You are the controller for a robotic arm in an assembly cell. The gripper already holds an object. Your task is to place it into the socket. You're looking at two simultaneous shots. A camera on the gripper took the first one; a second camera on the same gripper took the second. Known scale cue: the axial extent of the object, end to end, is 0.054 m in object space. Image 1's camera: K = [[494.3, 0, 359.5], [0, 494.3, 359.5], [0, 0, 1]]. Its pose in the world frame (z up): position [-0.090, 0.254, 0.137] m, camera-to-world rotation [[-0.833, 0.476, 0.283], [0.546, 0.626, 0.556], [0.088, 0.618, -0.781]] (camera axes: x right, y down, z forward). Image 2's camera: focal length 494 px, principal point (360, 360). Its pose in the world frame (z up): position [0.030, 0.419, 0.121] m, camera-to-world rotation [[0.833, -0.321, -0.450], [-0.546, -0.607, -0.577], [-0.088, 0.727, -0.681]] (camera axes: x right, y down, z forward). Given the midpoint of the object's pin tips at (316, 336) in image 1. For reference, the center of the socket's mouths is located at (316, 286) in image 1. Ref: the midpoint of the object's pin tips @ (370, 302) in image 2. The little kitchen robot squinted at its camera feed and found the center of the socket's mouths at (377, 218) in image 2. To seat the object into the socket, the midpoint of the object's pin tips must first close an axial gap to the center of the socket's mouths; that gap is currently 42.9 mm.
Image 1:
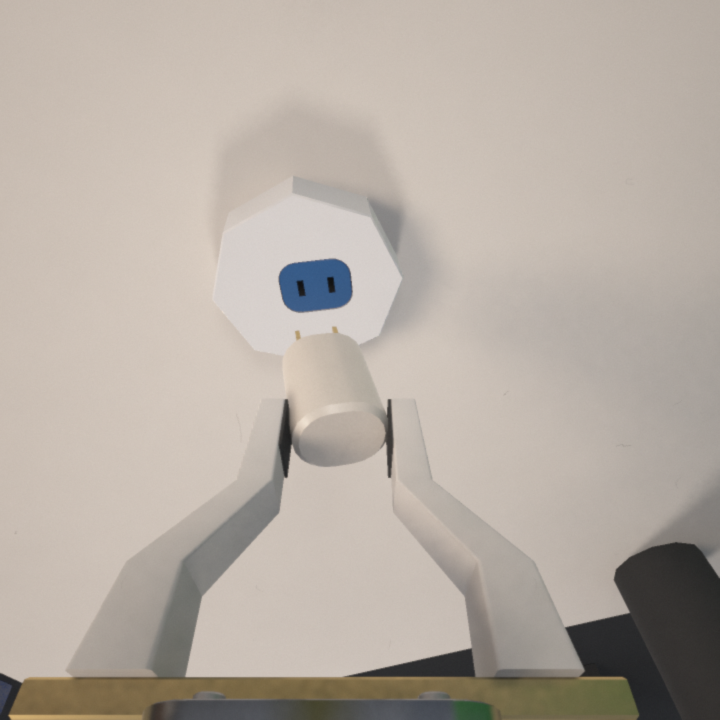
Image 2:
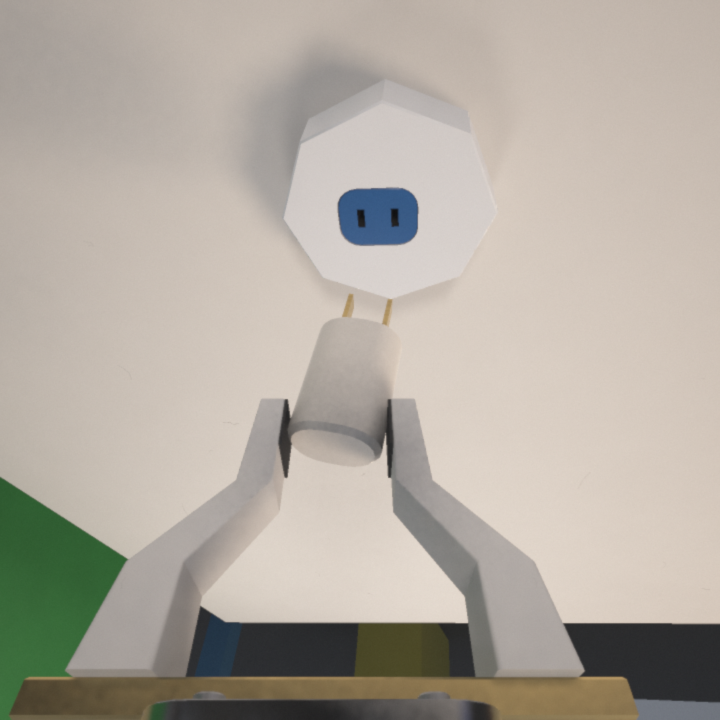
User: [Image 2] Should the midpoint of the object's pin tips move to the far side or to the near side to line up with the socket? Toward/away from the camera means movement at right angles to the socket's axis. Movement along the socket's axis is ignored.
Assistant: Near side
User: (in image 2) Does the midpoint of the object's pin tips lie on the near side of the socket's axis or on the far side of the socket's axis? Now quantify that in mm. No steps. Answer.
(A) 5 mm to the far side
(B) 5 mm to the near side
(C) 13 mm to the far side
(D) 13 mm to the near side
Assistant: A
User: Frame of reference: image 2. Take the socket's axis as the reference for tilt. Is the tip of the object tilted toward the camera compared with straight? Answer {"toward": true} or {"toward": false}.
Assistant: {"toward": true}
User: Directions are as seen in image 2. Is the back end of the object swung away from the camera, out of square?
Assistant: Yes
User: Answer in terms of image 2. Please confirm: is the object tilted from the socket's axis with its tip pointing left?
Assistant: No
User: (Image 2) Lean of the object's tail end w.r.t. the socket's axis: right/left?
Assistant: Left
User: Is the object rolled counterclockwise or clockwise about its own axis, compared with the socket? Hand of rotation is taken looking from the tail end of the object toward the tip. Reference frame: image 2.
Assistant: Clockwise
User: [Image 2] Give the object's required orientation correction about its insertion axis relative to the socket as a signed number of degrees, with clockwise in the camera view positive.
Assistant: -4°
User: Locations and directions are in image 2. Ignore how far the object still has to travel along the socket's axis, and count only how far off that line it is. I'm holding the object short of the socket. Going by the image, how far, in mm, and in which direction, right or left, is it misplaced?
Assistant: 1 mm, right
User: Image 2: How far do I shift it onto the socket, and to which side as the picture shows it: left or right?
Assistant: 1 mm to the left
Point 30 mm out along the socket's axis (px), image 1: (317, 327)
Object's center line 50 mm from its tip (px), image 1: (340, 429)
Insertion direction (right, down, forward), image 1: [-0.09, -0.62, 0.78]
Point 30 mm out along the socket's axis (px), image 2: (372, 265)
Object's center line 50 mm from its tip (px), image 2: (335, 435)
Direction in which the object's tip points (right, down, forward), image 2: [0.20, -0.78, 0.60]
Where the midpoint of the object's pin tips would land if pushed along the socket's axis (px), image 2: (378, 230)
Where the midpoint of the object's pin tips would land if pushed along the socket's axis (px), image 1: (314, 275)
